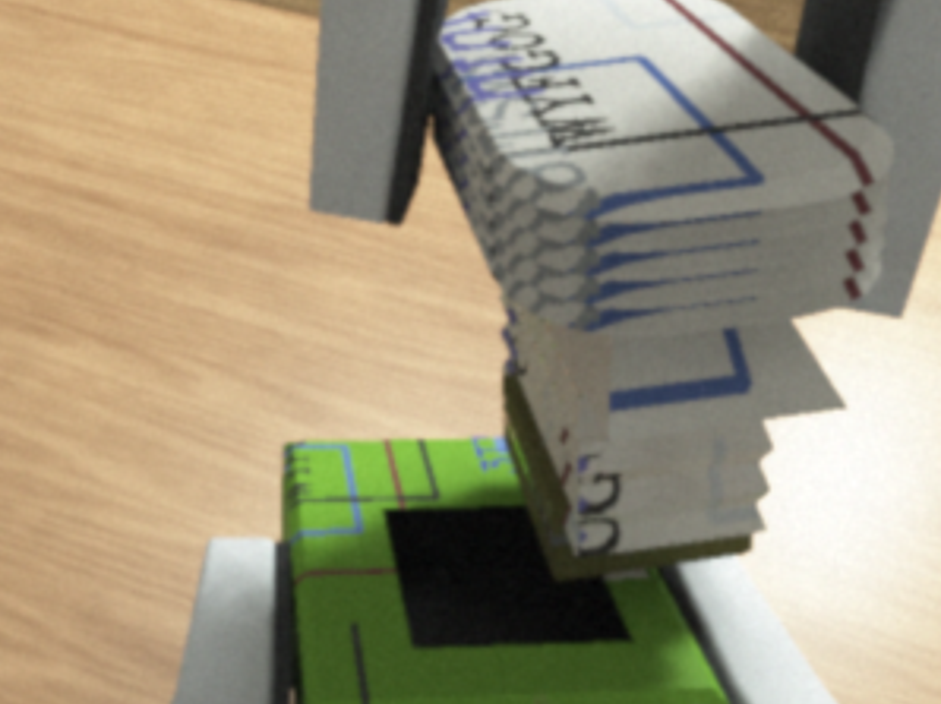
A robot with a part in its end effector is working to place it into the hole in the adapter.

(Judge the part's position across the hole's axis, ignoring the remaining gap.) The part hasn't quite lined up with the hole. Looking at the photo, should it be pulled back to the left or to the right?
It should be pulled back to the left.
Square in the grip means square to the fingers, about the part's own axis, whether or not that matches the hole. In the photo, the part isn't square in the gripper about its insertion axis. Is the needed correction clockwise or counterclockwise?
Clockwise
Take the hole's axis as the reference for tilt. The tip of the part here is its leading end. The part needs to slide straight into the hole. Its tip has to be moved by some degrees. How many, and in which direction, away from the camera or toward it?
9 degrees, toward the camera.
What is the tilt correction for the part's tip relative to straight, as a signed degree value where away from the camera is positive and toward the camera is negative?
-9°
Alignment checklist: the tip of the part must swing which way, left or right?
left
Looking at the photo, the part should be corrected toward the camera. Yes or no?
Yes
